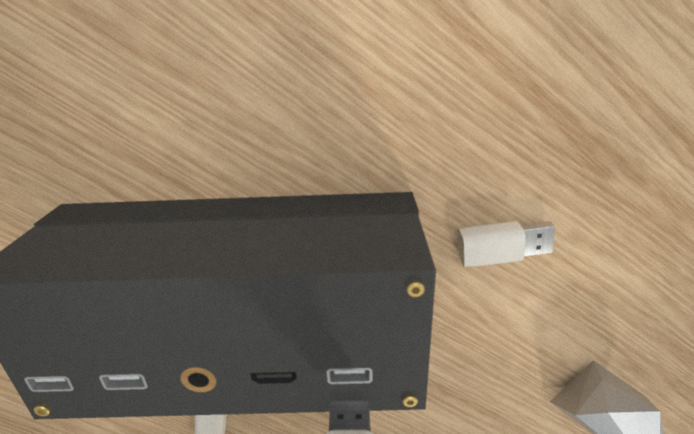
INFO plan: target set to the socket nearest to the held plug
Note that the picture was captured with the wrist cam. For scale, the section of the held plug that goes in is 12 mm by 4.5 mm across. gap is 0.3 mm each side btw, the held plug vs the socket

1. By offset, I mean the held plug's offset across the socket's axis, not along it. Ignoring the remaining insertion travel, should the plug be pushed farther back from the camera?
No.
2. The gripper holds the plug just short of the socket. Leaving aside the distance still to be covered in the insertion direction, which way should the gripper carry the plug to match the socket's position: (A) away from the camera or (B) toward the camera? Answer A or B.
B
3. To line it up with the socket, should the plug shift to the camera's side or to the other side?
the camera's side
